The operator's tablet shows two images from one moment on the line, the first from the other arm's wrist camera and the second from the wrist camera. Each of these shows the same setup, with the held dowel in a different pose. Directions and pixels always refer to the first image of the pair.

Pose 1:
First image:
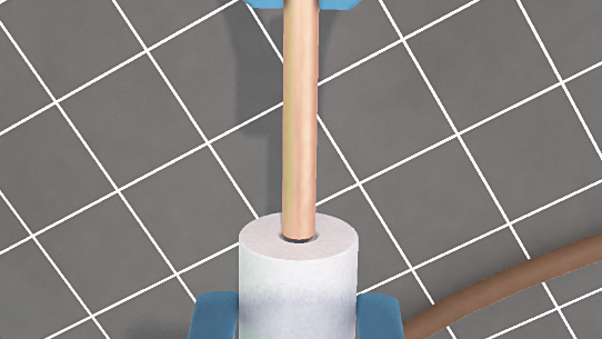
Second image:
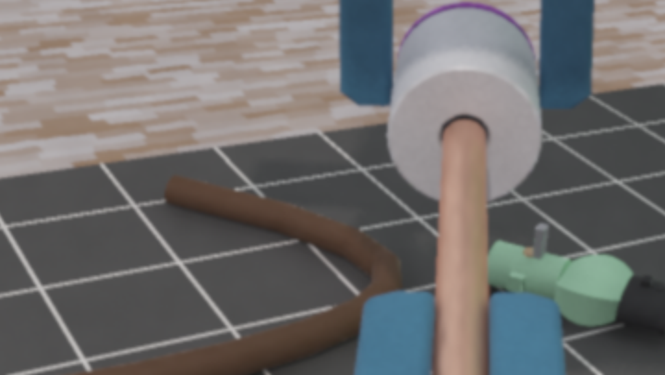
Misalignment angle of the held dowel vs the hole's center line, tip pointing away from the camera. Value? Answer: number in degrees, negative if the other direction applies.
0
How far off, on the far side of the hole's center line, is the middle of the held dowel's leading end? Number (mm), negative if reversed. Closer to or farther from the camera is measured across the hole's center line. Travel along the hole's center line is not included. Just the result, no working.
0
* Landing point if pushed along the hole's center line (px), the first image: [298, 234]
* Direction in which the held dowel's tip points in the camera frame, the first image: [-0.02, 0.97, 0.22]

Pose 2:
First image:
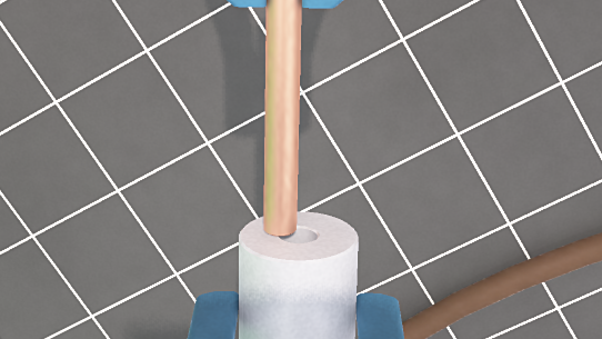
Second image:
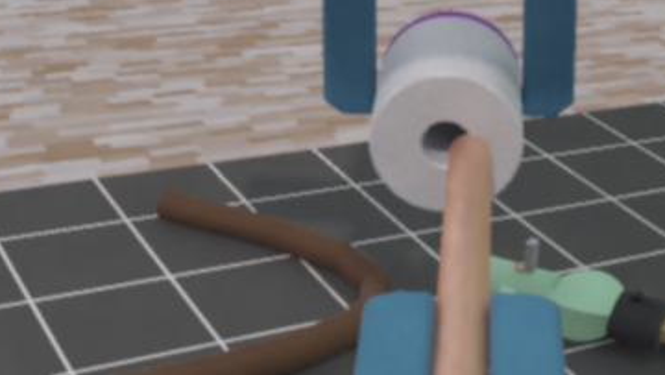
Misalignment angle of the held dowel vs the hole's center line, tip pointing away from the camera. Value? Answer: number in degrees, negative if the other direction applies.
+2
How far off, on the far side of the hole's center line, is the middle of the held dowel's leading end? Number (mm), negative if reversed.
+1
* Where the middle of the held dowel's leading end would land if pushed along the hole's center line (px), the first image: [280, 231]
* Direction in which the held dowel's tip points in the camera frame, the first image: [-0.03, 0.97, 0.26]
